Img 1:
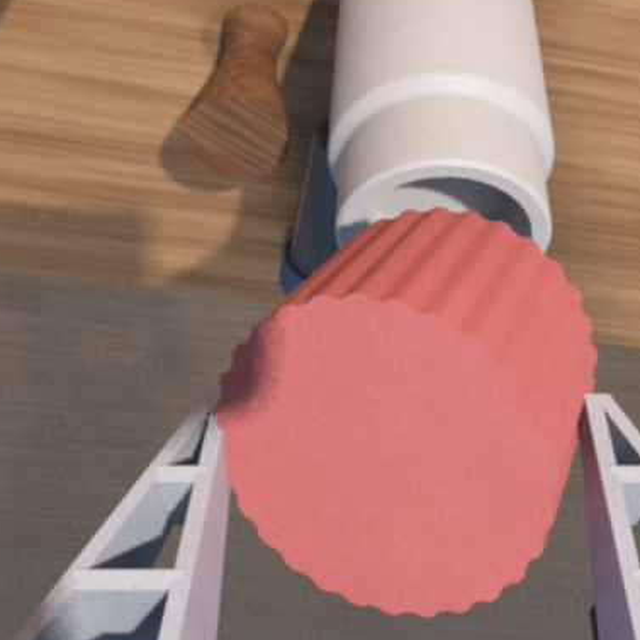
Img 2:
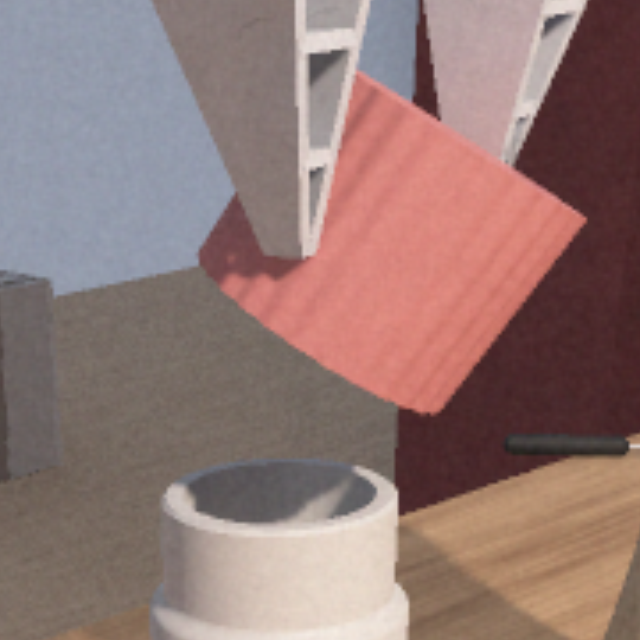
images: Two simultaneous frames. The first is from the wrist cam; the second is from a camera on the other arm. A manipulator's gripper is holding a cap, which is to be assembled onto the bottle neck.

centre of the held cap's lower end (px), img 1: (450, 345)
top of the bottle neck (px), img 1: (443, 238)
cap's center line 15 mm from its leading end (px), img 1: (416, 398)
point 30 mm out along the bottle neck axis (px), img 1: (449, 402)
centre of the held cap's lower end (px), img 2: (318, 330)
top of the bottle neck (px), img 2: (277, 491)
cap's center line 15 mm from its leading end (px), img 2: (385, 234)
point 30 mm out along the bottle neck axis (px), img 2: (280, 289)
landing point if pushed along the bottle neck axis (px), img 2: (314, 499)
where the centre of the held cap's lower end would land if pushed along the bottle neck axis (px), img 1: (445, 211)
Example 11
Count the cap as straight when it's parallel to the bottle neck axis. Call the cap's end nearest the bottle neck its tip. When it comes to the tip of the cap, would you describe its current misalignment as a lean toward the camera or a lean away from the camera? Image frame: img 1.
Away
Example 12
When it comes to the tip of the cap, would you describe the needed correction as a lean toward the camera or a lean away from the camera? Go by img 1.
Toward
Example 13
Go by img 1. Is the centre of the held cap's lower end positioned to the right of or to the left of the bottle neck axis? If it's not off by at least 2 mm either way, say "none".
none
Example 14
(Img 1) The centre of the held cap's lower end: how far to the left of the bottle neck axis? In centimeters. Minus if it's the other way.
0.0
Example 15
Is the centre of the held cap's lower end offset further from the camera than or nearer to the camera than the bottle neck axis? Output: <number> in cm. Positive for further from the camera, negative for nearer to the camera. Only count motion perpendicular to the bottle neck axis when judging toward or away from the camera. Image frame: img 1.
-0.7
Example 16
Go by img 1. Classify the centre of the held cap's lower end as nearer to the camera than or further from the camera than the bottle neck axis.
nearer
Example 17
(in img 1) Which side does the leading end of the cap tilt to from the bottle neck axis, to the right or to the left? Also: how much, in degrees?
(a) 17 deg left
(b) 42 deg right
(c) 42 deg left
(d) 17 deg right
d
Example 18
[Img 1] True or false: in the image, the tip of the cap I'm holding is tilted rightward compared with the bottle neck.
True
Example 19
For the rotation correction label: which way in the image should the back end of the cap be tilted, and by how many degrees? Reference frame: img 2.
Left, 34°
